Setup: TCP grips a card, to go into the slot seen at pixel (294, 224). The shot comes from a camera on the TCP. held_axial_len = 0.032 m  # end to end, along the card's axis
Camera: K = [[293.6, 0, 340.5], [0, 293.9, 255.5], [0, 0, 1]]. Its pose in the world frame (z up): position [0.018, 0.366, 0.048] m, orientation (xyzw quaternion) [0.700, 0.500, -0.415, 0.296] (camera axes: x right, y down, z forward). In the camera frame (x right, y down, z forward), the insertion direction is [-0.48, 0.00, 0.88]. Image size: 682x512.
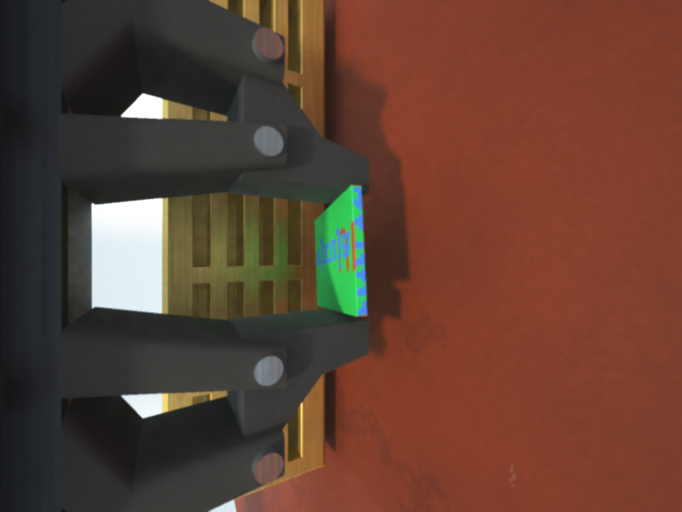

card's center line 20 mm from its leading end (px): [340, 255]

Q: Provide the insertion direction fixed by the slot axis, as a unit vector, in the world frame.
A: [-0.32, -0.95, 0.00]

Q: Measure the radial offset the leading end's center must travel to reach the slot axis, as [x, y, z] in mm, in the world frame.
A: [-11.4, 3.9, 2.8]

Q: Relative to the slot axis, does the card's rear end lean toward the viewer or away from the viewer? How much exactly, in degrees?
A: 10° toward

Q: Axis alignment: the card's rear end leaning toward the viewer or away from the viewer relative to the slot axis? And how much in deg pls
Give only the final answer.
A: 10° toward

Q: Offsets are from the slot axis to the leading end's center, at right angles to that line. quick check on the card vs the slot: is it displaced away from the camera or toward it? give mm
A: away from the camera, 1.3 mm

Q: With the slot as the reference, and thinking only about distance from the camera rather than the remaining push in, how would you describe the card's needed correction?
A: Closer to the camera

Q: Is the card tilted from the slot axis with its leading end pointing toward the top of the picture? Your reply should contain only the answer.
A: no

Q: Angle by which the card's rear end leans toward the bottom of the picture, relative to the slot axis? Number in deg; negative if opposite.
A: -7
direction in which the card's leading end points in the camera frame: [-0.30, 0.10, 0.95]
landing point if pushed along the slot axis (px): [303, 261]
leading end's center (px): [319, 262]

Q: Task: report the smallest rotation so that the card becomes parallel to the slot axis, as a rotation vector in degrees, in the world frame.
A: [-11, 4, -6]
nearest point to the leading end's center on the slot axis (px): [310, 219]

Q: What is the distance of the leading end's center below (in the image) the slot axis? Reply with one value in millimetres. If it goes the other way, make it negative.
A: 12.3

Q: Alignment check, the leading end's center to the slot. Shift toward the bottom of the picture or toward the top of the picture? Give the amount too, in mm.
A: 12.3 mm up
